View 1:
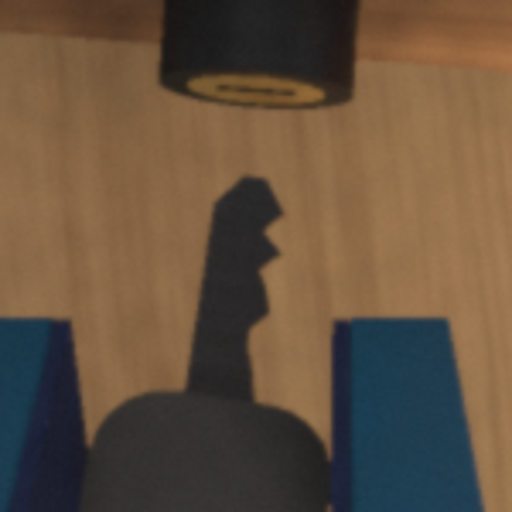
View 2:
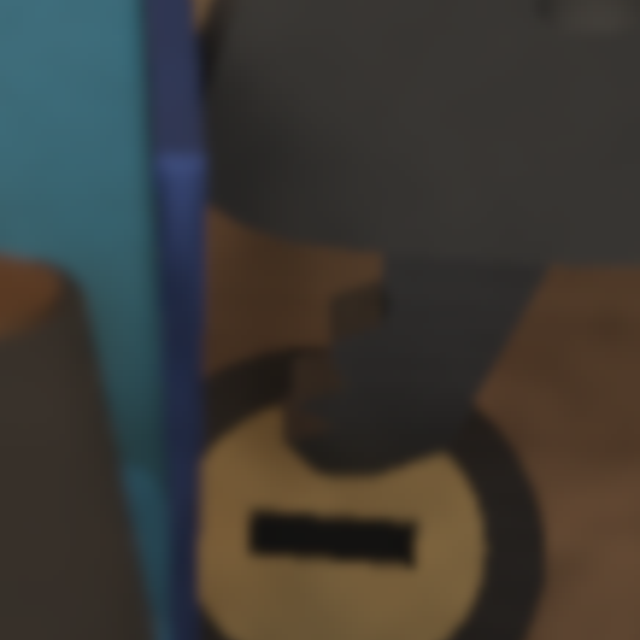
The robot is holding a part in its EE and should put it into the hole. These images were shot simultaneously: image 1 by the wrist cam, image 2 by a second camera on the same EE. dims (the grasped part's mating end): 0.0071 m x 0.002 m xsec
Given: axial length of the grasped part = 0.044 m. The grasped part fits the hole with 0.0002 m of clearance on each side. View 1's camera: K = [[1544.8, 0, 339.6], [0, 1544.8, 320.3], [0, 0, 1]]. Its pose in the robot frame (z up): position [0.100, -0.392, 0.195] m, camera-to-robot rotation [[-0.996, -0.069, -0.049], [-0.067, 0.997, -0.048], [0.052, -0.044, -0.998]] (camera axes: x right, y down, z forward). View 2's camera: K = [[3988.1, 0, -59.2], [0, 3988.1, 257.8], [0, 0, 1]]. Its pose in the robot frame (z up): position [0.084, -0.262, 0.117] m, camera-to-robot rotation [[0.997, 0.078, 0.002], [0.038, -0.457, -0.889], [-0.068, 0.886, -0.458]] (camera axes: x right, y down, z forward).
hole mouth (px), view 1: (256, 90)
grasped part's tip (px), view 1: (256, 178)
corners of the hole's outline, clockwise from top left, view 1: (216, 84), (295, 90), (294, 95), (217, 89)
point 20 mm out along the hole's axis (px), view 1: (241, 298)
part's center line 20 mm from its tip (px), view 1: (224, 385)
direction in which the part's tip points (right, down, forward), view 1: [0.15, -0.99, 0.05]
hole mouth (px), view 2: (332, 538)
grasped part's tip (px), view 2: (343, 456)
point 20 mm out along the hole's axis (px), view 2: (396, 336)
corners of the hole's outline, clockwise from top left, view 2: (248, 507), (418, 520), (417, 569), (246, 556)
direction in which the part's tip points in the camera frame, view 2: [-0.12, 0.45, 0.88]
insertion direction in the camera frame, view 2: [-0.04, 0.46, 0.89]
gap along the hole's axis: 8 mm
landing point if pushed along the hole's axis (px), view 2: (318, 536)
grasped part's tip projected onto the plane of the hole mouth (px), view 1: (262, 90)
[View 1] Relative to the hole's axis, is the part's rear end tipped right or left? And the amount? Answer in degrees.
5 degrees left
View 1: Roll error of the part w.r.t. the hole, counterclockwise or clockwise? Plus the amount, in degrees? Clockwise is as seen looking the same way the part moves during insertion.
3 degrees counterclockwise
